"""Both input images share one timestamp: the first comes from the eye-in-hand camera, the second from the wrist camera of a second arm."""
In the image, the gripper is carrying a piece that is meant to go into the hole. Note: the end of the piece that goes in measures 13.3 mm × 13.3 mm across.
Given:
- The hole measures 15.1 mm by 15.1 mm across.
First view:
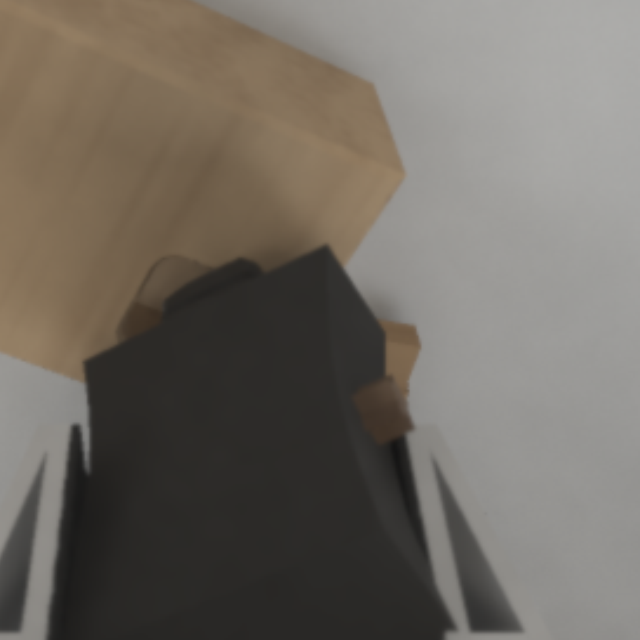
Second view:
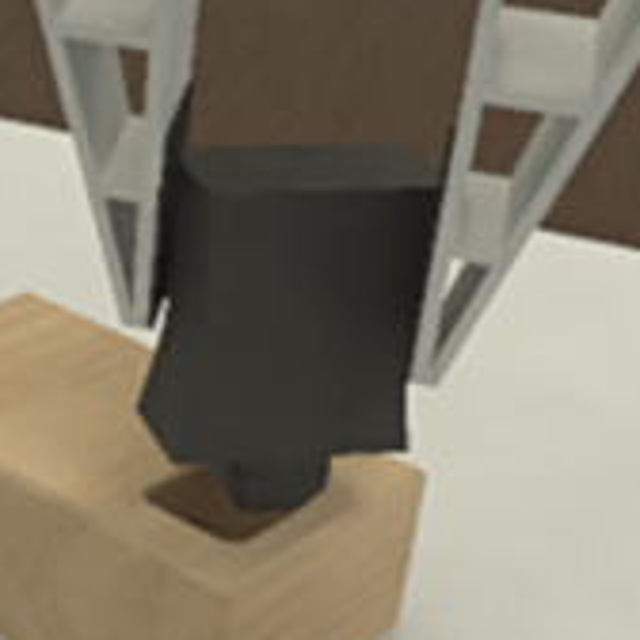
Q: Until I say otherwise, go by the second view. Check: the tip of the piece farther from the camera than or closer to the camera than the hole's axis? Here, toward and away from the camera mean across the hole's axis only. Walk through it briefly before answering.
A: The second view: tip at [260, 492], hole at [220, 499]
The first view: tip at [230, 296], hole at [193, 320]
Let g be the gap along the axis, d the offset away from the second view's camera, and s the offset to the right in the second view
s ≈ 4.9 mm
In the second view it looks 1.9 mm out along the axis: 0.86 g + 0.5 d - 0.01 s = 1.9
In the first view it looks -2.9 mm out along the axis: 0.63 g - 0.77 d - 0.07 s = -2.9
Solving: g = 0.2 mm, d = 3.5 mm
=> Farther

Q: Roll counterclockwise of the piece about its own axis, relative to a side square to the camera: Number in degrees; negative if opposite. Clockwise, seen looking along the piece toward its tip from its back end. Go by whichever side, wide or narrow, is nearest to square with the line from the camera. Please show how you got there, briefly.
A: Across its tip, its midline runs from [227, 494] to [292, 490]
Square to the camera, that would run from [225, 486] to [295, 499]
So it's rolled about 27° counterclockwise
=> 27

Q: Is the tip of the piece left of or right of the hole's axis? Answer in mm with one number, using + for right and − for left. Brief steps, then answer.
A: Tip at [260, 492], hole at [220, 499]
Gap along the axis ≈ 0.1 mm
Pushed straight in, it lands at [260, 493]
Its miss has a component of 38.2 px right
Scale that way ≈ 7.75 px/mm
Offset = 38.2 / 7.75 = 4.9 mm
=> 4.9

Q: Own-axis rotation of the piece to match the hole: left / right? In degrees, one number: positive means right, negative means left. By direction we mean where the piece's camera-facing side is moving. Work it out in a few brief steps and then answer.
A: Across its tip, its midline runs from [227, 494] to [292, 490]
Matched to the hole, that would run from [240, 504] to [280, 481]
So it's rolled about 33° left
=> 33

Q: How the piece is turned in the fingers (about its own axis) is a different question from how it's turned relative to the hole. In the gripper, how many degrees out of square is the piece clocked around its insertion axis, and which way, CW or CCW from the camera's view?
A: 31° CCW

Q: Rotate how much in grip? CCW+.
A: -31°
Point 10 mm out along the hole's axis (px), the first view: [193, 375]
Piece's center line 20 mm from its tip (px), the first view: [236, 414]
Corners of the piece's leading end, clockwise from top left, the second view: [214, 476], [279, 472], [307, 509], [240, 513]
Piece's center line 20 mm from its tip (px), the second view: [281, 358]
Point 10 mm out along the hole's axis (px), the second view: [230, 433]
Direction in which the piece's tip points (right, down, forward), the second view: [-0.05, 0.92, 0.39]
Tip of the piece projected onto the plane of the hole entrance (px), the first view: [230, 295]
